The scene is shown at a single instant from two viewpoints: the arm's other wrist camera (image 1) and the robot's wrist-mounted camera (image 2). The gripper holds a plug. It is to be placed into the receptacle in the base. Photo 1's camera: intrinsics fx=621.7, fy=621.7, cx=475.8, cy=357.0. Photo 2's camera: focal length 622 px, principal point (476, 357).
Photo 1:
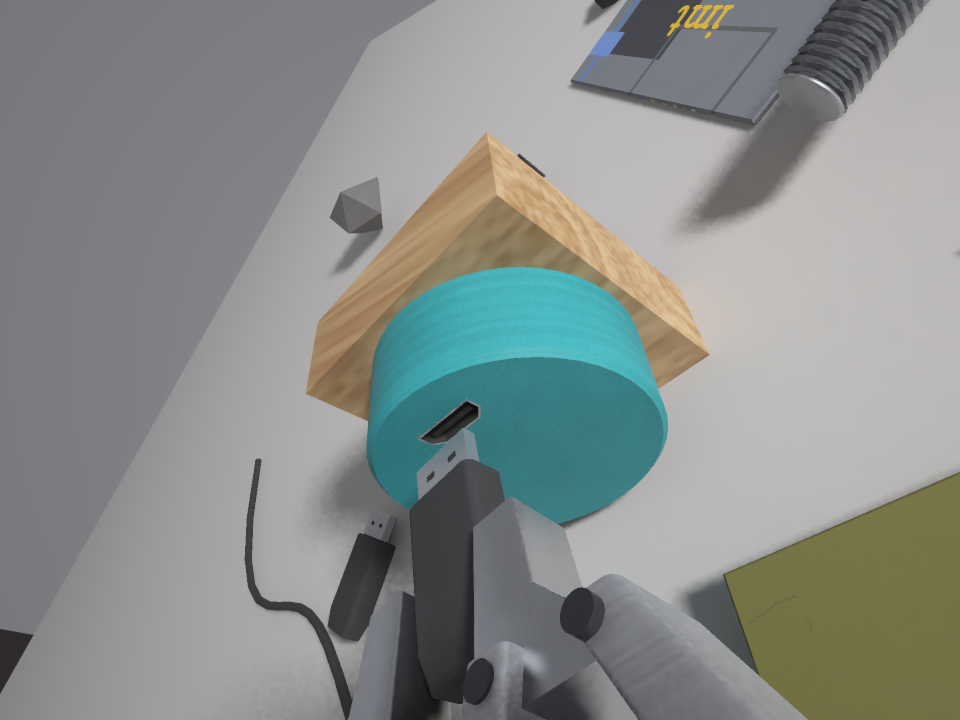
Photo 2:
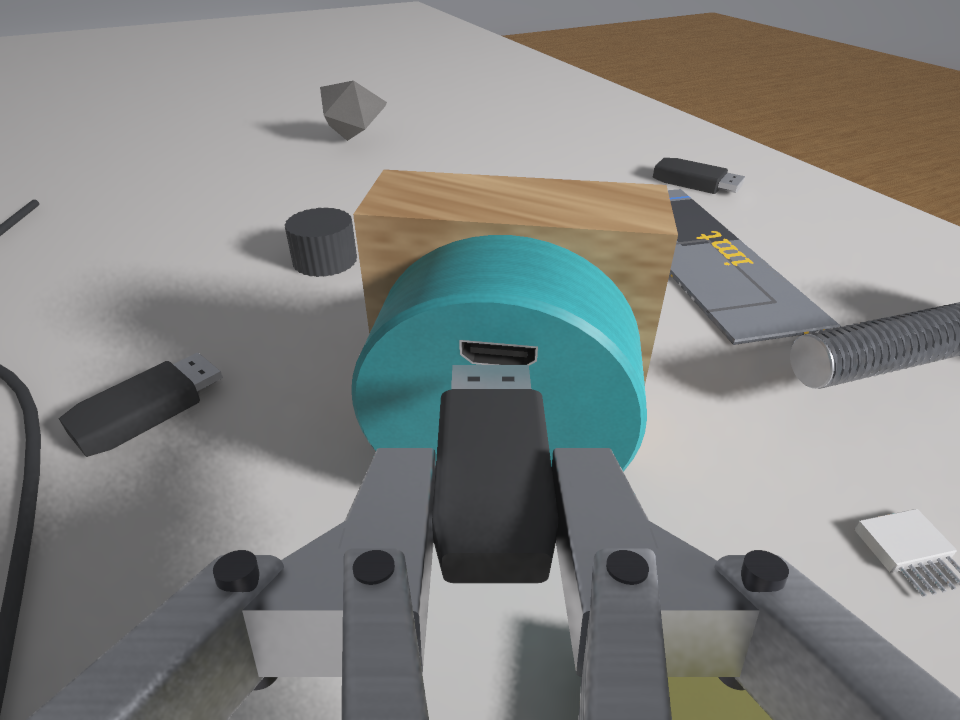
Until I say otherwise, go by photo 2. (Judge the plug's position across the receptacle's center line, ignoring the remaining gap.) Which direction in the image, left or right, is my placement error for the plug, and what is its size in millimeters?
Left, 0.8 mm

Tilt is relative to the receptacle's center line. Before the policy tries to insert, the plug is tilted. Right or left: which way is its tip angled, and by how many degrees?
Left, 8.0 degrees

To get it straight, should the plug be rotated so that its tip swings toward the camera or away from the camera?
Toward the camera

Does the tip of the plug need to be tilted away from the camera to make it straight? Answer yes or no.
no

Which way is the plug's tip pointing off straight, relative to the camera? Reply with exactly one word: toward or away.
away

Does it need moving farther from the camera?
Yes.

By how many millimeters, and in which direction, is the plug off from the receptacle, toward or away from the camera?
0.7 mm toward the camera
